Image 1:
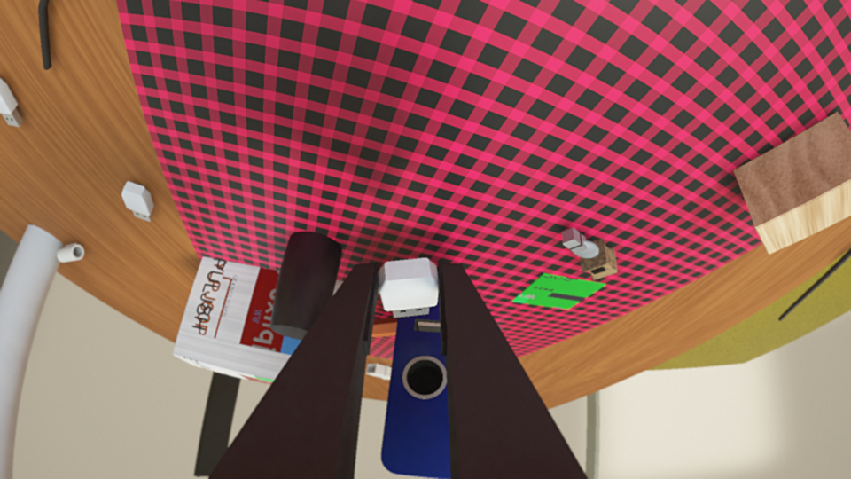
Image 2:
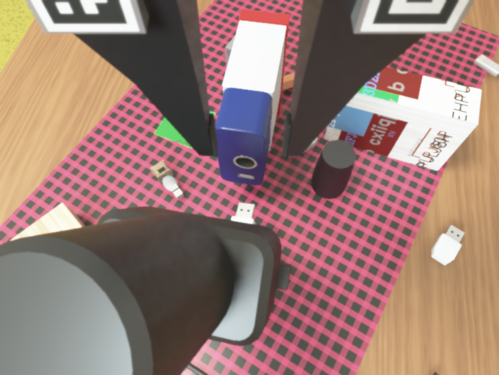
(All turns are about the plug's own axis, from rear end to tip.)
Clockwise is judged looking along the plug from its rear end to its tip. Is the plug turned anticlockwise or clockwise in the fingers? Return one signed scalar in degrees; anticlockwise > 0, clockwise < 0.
6.6

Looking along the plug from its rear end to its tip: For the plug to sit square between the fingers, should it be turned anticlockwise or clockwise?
clockwise

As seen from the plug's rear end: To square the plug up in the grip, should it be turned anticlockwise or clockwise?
clockwise
